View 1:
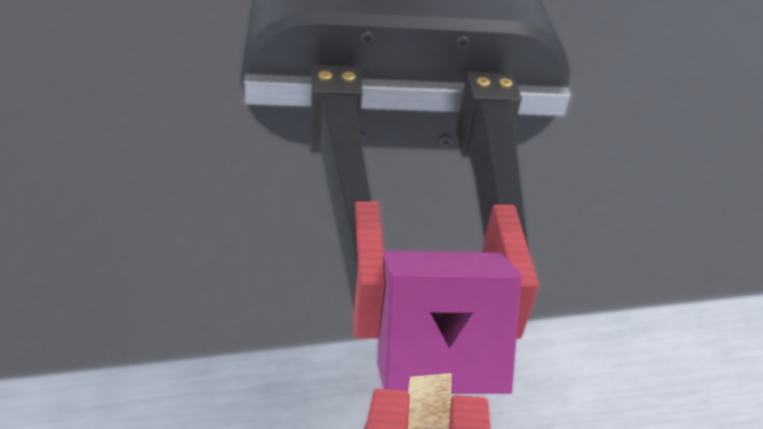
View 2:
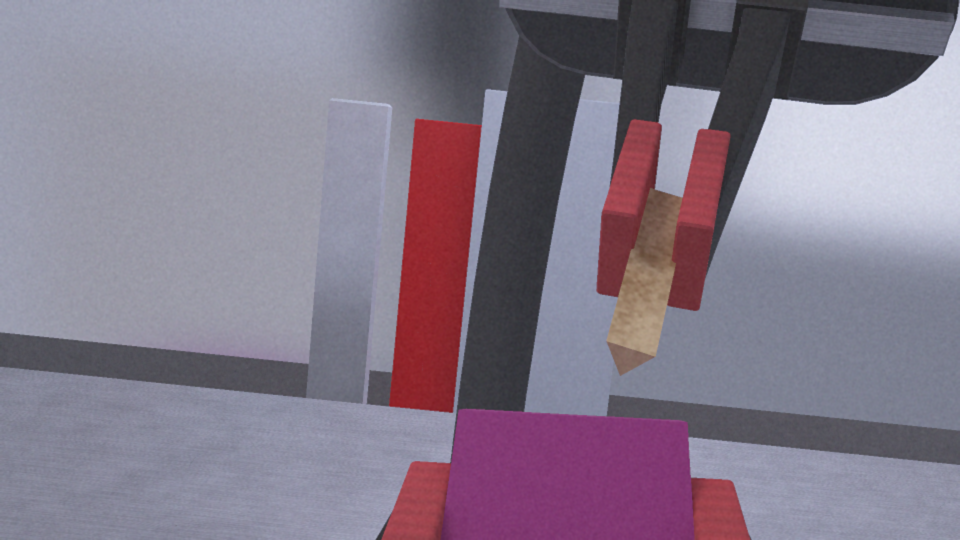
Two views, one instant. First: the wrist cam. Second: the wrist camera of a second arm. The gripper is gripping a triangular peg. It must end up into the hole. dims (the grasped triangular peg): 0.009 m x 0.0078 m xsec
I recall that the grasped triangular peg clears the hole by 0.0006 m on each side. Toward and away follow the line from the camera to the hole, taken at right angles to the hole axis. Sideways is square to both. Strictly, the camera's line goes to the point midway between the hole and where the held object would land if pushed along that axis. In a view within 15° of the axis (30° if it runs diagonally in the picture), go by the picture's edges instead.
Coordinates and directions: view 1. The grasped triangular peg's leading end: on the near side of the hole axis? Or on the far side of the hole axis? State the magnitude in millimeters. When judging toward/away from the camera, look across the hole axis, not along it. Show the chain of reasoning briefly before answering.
View 1: tip at [432, 385], hole at [450, 325]
View 2: tip at [627, 358], hole at [575, 460]
Let g be the gap along the axis, d the offset away from view 1's camera, and s the offset to the right in view 1
s ≈ -9.9 mm
In view 1 it looks 9.5 mm out along the axis: 0.38 g + 0.92 d + 0.06 s = 9.5
In view 2 it looks 18.4 mm out along the axis: 0.84 g - 0.48 d + 0.25 s = 18.4
Solving: g = 25.2 mm, d = 0.6 mm
=> Far side, 0.6 mm
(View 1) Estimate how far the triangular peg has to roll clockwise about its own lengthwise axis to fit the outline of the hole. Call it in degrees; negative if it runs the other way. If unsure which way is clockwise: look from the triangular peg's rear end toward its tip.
+10
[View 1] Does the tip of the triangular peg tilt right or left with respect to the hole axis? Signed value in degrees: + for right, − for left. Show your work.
Tip at [432, 385]
10 mm back along its center line: [430, 408]
If it were straight, that would be at [440, 406]
The difference has a component of 9.5 px left
At about 4.88 px/mm, that's 9.5 / 4.88 = 1.9 mm
Its rear end leans asin(1.9 / 10) = 11° that way, so its tip points right
=> +11
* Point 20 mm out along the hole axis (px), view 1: [467, 354]
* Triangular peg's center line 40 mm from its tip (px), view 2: [661, 218]
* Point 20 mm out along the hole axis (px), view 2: [578, 360]
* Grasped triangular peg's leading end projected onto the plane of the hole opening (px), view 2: [628, 481]
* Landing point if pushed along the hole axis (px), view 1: [415, 344]
